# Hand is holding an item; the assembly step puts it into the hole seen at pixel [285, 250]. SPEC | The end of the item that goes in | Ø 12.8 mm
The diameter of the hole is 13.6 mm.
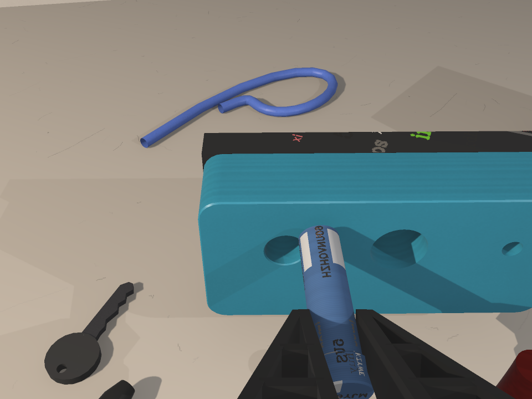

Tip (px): (318, 238)
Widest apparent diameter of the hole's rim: 41 px
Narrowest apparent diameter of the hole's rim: 28 px
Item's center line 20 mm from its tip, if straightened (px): (325, 288)
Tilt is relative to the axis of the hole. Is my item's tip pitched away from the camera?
No.
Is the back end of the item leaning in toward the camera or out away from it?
away
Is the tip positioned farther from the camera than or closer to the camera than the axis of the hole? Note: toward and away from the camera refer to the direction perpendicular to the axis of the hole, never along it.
Closer
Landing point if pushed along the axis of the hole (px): (317, 230)
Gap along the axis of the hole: 3.7 mm
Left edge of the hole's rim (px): (264, 252)
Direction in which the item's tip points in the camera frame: [-0.05, -0.72, 0.69]
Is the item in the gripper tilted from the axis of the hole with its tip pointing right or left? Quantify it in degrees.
1° left
